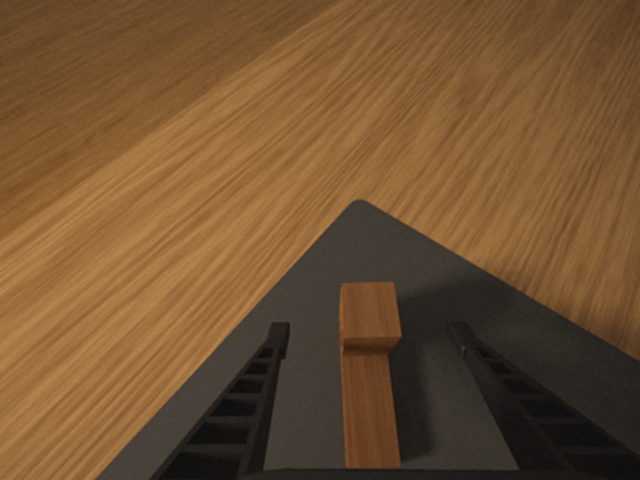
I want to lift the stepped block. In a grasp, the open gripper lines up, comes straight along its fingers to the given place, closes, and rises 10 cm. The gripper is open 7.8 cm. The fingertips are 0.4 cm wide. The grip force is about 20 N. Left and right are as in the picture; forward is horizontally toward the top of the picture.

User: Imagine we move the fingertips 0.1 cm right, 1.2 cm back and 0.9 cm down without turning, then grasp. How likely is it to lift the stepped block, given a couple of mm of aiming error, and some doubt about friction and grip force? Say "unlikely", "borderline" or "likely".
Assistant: borderline

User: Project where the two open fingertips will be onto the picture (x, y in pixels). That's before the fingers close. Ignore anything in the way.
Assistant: [292, 356] and [447, 355]

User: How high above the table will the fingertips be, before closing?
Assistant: 2.9 cm

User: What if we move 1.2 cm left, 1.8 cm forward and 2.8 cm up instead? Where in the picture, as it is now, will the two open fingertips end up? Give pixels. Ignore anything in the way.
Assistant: [258, 271] and [429, 270]

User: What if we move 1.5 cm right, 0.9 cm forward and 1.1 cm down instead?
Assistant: [320, 316] and [464, 315]

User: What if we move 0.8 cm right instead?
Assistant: [306, 327] and [463, 326]

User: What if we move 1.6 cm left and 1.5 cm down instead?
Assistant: [264, 335] and [408, 334]

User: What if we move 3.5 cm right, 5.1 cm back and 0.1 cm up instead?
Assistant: [367, 447] and [557, 449]

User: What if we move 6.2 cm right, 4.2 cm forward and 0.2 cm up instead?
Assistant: [402, 250] and [544, 249]
